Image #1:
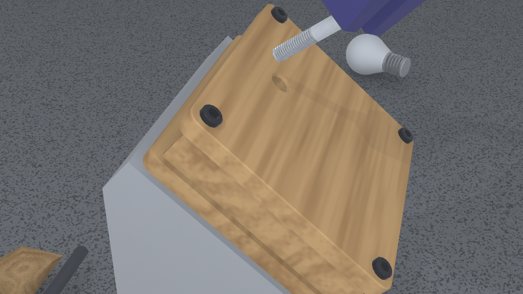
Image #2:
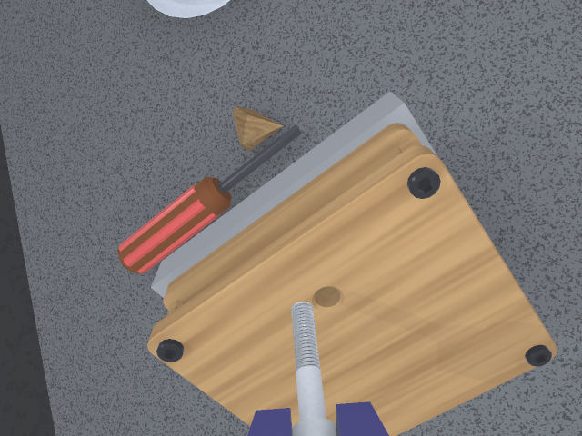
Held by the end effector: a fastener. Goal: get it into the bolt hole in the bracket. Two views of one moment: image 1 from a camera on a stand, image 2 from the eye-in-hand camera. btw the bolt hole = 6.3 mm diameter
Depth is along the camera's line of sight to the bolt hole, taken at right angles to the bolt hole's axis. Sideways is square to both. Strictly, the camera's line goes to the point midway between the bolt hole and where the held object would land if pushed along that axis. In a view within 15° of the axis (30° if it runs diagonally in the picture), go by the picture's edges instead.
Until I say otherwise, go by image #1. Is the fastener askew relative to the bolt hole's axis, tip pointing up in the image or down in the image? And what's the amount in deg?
up, 12 deg
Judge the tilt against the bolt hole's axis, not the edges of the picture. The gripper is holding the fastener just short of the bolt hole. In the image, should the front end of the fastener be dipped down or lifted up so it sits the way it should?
down
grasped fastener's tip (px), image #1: (277, 55)
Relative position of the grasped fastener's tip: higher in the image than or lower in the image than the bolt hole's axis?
higher
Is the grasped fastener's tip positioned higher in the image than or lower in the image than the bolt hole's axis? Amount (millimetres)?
higher, 7 mm
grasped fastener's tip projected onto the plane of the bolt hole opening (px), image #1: (261, 70)
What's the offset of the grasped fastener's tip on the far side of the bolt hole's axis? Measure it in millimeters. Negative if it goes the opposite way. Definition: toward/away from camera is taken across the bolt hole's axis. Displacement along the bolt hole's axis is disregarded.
-4
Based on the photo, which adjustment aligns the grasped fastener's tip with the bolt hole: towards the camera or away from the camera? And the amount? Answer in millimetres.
away, 4 mm
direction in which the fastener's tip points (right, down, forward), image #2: [-0.07, -0.68, 0.73]
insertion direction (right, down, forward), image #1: [-0.63, 0.54, 0.56]
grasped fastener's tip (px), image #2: (302, 307)
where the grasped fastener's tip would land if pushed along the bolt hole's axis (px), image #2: (300, 286)
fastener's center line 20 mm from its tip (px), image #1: (328, 26)
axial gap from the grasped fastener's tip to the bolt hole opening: 8 mm
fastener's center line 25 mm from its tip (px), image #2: (313, 421)
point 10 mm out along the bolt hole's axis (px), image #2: (333, 327)
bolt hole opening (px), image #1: (281, 82)
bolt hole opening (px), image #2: (328, 299)
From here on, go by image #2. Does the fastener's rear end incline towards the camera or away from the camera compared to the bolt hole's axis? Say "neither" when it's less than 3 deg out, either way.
away
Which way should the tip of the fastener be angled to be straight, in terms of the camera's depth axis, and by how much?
Away from the camera, 14°
